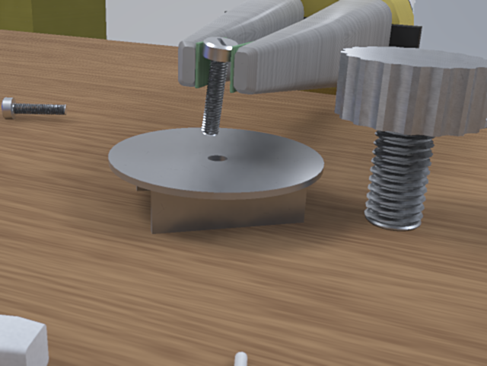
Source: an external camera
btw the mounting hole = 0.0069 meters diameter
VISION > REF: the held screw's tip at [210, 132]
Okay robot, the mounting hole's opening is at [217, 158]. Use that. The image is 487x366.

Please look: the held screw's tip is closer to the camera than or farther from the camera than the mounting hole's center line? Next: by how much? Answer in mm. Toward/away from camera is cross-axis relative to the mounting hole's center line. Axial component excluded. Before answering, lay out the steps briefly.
Lower end at [210, 132], mounting hole at [217, 158]
Gap along the axis ≈ 8.6 mm
Pushed straight in, it lands at [209, 156]
Its miss has a component of 1.2 px farther from the camera
Scale that way ≈ 0.87 px/mm
Offset = 1.2 / 0.87 = 1.4 mm
Answer: farther, 1.4 mm
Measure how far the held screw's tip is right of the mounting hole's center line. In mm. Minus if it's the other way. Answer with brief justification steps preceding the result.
Lower end at [210, 132], mounting hole at [217, 158]
Gap along the axis ≈ 8.6 mm
Pushed straight in, it lands at [209, 156]
Its miss has a component of 8.3 px left
Scale that way ≈ 2.9 px/mm
Offset = 8.3 / 2.9 = 2.9 mm
Answer: -2.9
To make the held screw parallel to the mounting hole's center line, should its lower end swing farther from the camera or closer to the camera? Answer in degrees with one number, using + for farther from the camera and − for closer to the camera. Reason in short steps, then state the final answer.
If it were straight, the held screw would be seen about 75° from end-on
It's seen about 66° from end-on
Its tail end leans 75 - 66 = 9° closer to the camera, so its lower end points farther from the camera
Answer: -9
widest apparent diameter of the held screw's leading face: 17 px
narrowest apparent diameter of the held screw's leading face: 7 px
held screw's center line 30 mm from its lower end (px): [220, 46]
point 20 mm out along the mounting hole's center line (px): [219, 100]
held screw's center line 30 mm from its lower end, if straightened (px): [212, 42]
